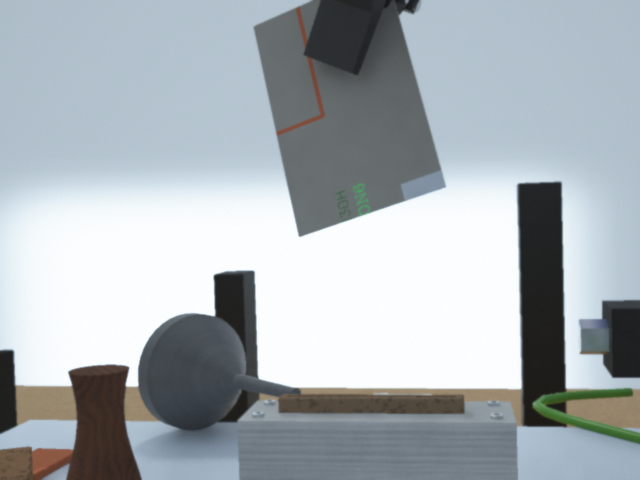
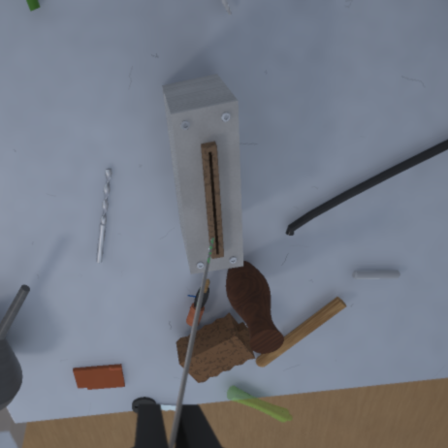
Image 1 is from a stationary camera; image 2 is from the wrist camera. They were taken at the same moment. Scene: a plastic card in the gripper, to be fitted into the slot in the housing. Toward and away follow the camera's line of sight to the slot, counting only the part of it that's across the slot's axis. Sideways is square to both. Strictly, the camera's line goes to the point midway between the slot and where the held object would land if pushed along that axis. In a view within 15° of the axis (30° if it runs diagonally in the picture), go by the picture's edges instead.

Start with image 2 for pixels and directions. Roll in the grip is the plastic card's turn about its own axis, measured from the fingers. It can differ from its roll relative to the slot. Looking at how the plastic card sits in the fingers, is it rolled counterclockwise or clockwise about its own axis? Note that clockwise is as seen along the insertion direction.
counterclockwise
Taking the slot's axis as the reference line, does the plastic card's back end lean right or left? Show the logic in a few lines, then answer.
Tip at (202, 286)
50 mm back along its center line: (176, 413)
If it were straight, that would be at (228, 393)
The difference has a component of 58.0 px left
At about 3.38 px/mm, that's 58.0 / 3.38 = 17.2 mm
Its back end leans asin(17.2 / 50) = 20° that way, so its tip points right
So: left
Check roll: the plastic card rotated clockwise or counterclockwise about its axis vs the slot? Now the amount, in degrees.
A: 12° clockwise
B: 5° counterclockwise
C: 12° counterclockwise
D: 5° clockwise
A
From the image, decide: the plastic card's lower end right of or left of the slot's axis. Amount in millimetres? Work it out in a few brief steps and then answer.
Tip at (202, 286), slot at (214, 207)
Gap along the axis ≈ 58.8 mm
Pushed straight in, it lands at (184, 211)
Its miss has a component of 30.4 px left
Scale that way ≈ 2.15 px/mm
Offset = 30.4 / 2.15 = 14.1 mm
So: left, 14.1 mm
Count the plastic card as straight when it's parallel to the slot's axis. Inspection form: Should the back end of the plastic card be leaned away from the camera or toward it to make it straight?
The back end should be leaned 11° toward the camera.
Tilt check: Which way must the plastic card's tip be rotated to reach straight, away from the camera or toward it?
The tip must be rotated 11° away from the camera.
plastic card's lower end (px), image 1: (370, 213)
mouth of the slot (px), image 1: (370, 396)
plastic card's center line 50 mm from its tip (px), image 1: (338, 83)
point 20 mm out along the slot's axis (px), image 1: (368, 334)
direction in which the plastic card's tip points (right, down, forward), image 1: [0.21, 0.93, -0.31]
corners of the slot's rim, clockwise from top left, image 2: (208, 154), (211, 153), (219, 252), (216, 253)
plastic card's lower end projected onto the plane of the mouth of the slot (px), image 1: (375, 386)
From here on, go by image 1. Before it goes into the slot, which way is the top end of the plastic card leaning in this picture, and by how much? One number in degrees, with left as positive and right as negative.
11°
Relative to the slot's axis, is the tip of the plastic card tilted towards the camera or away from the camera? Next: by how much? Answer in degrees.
towards, 20°
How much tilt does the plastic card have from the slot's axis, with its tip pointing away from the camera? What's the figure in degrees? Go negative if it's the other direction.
-20
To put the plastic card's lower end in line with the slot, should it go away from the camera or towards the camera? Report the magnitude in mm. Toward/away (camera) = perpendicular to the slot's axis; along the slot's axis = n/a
towards, 14.3 mm
